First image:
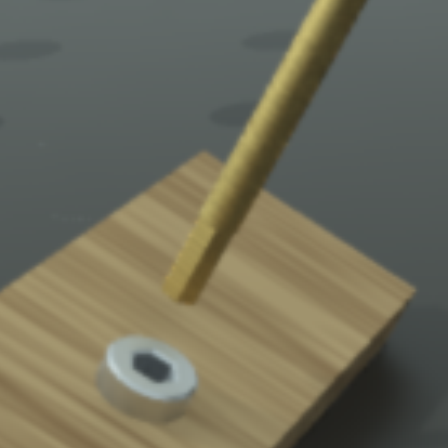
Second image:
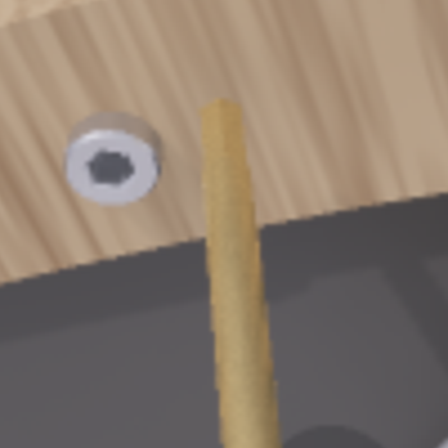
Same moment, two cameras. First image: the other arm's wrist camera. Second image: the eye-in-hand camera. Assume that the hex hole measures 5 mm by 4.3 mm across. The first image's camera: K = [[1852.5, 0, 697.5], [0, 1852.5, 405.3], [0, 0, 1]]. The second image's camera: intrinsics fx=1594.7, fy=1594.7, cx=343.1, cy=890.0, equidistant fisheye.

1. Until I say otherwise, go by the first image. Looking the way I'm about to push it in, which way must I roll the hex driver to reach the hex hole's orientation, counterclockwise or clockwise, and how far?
Counterclockwise, 15°.

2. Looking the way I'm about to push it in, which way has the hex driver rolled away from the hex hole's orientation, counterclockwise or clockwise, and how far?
Clockwise, 15°.

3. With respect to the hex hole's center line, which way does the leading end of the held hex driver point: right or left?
Left

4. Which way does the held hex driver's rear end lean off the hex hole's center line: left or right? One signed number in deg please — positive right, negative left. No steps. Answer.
2

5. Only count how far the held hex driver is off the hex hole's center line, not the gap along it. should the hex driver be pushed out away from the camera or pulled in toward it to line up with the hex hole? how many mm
pulled in toward the camera, 13.5 mm

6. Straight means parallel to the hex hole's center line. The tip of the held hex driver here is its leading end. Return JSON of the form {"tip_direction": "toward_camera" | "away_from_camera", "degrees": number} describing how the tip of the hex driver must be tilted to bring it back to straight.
{"tip_direction": "away_from_camera", "degrees": 7}
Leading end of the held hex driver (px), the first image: (178, 294)
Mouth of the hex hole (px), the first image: (154, 365)
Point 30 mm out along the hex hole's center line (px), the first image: (270, 139)
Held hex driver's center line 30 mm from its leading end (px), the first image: (303, 68)
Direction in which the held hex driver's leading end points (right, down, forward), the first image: [-0.54, 0.77, 0.35]
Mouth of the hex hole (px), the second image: (111, 171)
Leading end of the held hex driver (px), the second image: (220, 114)
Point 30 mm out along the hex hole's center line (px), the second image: (73, 385)
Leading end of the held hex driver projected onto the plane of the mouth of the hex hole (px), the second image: (221, 112)
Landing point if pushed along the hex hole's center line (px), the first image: (177, 297)

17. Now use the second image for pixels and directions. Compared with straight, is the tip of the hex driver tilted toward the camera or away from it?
The tip is tilted 3° away from the camera.

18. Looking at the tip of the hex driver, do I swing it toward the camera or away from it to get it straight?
Toward
